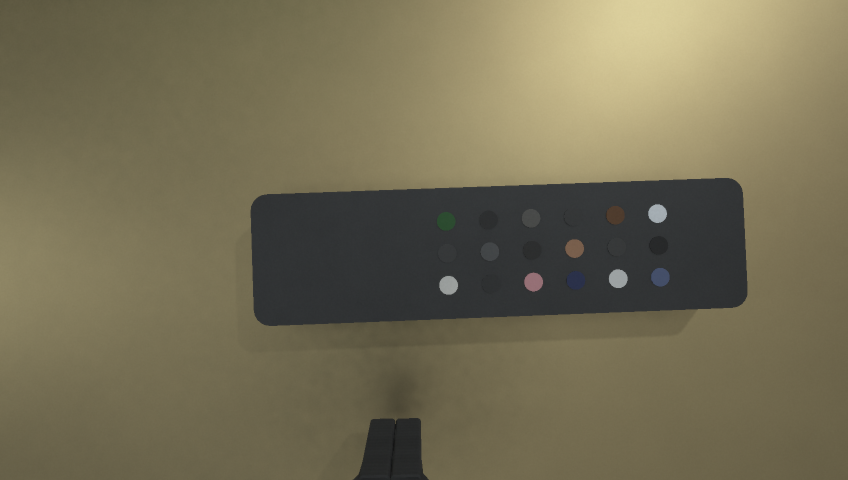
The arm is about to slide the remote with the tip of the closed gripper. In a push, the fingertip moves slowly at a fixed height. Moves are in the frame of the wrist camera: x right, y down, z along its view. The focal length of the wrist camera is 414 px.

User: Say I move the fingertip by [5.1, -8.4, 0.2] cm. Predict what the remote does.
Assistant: It slides along with almost no turn.

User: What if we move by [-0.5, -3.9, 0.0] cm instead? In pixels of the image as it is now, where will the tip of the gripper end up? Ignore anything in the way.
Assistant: [382, 331]
